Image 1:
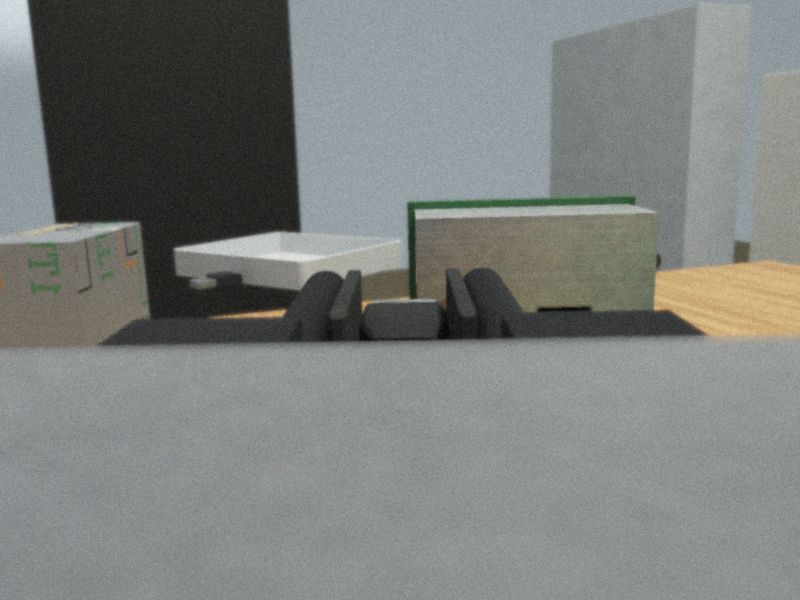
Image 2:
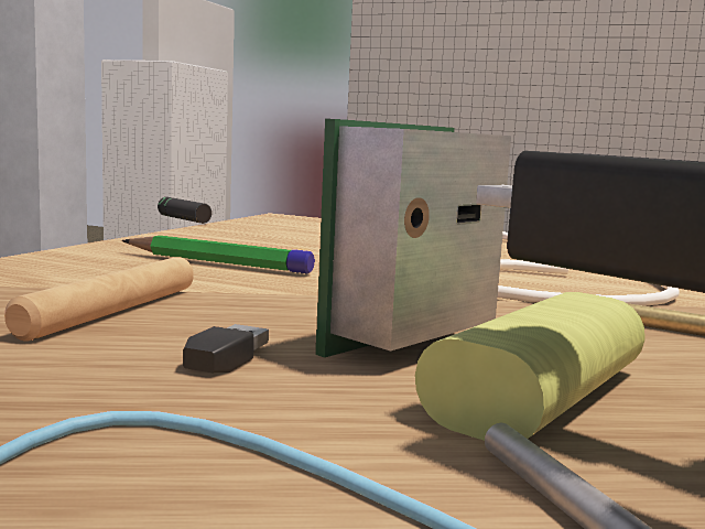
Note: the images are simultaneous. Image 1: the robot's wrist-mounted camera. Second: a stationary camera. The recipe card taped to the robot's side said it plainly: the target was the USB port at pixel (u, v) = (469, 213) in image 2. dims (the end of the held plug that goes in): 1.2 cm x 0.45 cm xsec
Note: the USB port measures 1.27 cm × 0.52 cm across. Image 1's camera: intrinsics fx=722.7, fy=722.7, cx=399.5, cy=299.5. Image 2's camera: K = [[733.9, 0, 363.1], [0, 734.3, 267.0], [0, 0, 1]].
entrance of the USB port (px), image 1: (564,317)
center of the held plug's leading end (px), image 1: (404,310)
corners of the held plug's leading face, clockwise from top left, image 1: (373,299), (435,298), (435,320), (374,322)
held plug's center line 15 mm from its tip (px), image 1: (404,329)
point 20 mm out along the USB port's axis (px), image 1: (584,340)
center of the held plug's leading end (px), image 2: (489,194)
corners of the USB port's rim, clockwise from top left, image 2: (458,206), (480,204), (479,220), (456,223)
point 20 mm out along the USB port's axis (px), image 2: (526,221)
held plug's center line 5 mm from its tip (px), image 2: (507,196)
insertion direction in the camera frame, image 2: [-0.75, -0.16, 0.65]
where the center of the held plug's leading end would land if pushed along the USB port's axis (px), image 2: (393,184)
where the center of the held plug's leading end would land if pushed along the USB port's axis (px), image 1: (405,281)
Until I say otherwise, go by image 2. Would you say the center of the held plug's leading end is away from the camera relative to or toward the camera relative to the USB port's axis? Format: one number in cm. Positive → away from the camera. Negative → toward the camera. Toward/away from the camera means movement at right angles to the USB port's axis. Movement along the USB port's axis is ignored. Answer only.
-3.85
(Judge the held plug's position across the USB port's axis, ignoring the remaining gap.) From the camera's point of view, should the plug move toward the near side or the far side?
Toward the far side.
